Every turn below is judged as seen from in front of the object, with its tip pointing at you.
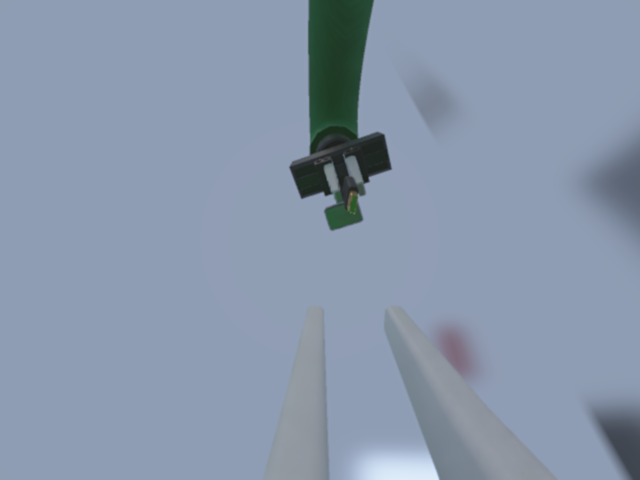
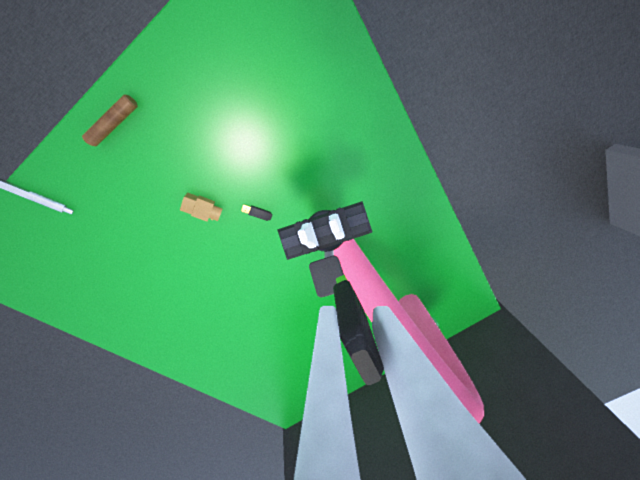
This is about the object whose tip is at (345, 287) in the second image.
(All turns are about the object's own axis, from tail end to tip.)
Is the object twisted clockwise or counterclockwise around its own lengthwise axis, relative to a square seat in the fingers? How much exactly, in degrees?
clockwise, 27 degrees
